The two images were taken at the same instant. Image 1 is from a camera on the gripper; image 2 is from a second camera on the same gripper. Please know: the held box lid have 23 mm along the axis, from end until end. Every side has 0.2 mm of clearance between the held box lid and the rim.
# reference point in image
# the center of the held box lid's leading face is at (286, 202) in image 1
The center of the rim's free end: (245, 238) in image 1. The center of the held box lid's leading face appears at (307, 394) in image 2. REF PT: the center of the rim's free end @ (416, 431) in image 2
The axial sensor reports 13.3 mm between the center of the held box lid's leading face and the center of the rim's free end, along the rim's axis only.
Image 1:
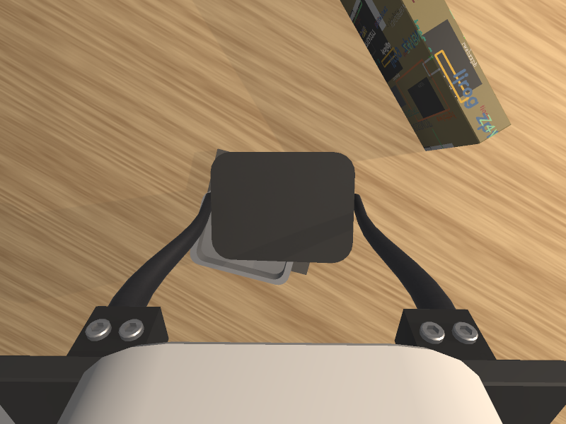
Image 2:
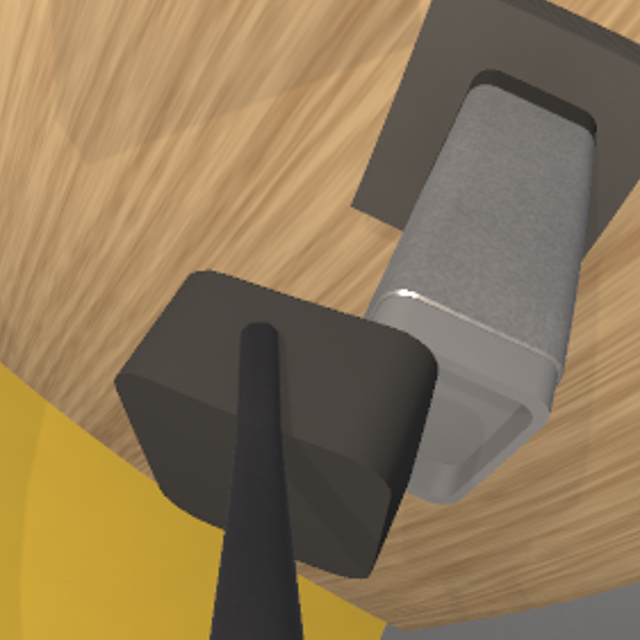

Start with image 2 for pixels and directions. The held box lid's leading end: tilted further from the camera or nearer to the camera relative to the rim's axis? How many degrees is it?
4.6 deg nearer
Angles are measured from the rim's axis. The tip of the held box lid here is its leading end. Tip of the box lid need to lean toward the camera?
No
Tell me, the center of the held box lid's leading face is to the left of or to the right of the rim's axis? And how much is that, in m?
0.0233 m left
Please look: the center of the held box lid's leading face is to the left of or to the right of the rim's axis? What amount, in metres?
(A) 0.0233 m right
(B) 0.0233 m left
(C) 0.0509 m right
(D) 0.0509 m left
B
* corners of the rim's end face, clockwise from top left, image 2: (373, 323), (561, 408), (448, 510), (302, 443)
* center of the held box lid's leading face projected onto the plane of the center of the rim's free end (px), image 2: (333, 345)
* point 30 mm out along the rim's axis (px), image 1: (237, 252)
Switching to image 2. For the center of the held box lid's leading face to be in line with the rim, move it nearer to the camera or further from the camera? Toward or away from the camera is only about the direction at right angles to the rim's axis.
further
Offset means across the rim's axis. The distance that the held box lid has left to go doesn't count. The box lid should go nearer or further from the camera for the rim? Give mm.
Further, 18.1 mm.
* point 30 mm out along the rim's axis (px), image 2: (368, 549)
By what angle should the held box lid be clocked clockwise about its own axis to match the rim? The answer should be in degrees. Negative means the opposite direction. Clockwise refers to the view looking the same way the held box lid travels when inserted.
14.2
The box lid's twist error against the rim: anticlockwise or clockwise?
The twist error is anticlockwise.
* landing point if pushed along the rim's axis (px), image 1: (286, 200)
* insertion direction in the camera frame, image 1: [0.02, -0.12, 0.99]
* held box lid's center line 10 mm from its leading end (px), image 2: (284, 437)
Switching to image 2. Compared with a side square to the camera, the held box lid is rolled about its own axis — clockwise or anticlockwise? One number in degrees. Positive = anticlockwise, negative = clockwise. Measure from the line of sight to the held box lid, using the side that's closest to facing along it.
13.5
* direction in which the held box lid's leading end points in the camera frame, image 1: [0.10, -0.12, 0.99]
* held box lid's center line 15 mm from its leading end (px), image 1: (282, 205)
